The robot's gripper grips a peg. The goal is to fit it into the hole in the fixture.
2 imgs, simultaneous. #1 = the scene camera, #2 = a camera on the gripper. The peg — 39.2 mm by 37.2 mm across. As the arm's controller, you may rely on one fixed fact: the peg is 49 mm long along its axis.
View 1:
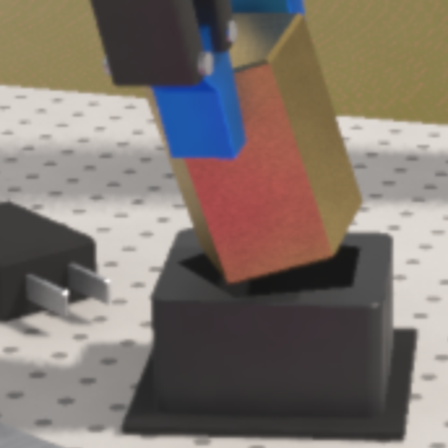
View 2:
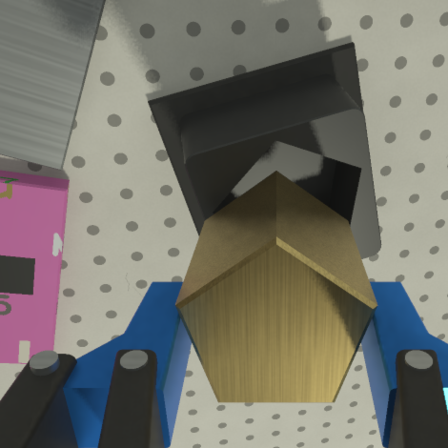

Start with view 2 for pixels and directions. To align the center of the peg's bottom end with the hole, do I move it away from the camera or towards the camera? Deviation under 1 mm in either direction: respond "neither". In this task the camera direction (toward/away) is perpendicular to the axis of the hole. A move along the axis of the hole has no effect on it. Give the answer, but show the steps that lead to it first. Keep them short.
View 2: leading end at (276, 241), hole at (292, 210)
View 1: leading end at (282, 239), hole at (276, 264)
Let g be the gap along the axis, d the offset away from view 2's camera, and s the offset to the right in view 2
s ≈ -7.4 mm
In view 2 it looks 6.1 mm out along the axis: 0.57 g + 0.82 d + 0.03 s = 6.1
In view 1 it looks 5.7 mm out along the axis: 0.94 g - 0.01 d + 0.34 s = 5.7
Solving: g = 8.8 mm, d = 1.6 mm
So: towards

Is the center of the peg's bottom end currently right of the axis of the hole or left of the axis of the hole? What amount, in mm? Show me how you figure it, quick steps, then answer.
Leading end at (276, 241), hole at (292, 210)
Gap along the axis ≈ 8.8 mm
Pushed straight in, it lands at (270, 223)
Its miss has a component of 25.3 px left
Scale that way ≈ 3.43 px/mm
Offset = 25.3 / 3.43 = 7.4 mm
So: left, 7.4 mm

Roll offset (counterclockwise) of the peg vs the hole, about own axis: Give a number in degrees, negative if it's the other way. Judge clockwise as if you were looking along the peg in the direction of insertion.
-14

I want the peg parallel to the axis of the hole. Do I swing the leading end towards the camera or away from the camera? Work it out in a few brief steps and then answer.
Leading end at (276, 241)
30 mm back along its center line: (276, 291)
If it were straight, that would be at (301, 313)
The difference has a component of 26.1 px towards the camera
At about 3.16 px/mm, that's 26.1 / 3.16 = 8.3 mm
Its rear end leans asin(8.3 / 30) = 16° that way, so its leading end points away from the camera
So: towards

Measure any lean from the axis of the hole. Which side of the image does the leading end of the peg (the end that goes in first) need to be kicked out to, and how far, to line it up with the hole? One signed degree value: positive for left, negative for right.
6°
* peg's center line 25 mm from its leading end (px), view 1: (249, 142)
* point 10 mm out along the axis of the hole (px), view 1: (275, 224)
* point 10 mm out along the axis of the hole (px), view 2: (300, 229)
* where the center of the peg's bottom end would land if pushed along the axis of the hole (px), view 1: (283, 275)

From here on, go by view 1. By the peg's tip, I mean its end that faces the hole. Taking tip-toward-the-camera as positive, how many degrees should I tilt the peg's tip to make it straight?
6 degrees

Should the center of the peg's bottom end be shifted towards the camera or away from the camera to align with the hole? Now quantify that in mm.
away, 7.4 mm

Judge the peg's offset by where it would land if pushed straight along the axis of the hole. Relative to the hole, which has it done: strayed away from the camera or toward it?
toward
